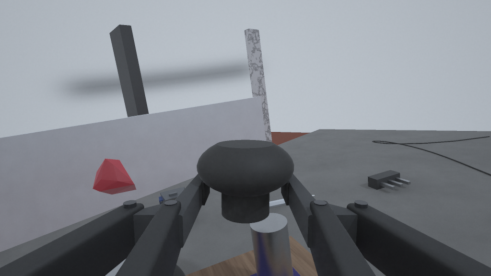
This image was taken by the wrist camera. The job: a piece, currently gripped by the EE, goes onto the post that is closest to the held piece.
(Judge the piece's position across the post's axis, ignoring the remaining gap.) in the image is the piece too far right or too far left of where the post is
too far left
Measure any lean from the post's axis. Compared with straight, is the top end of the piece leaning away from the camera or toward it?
Away
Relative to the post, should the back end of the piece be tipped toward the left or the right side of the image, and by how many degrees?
Toward the left side, 8 degrees
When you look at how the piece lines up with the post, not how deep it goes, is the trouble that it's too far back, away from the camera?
No
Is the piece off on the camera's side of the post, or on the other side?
the camera's side
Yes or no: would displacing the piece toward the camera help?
No
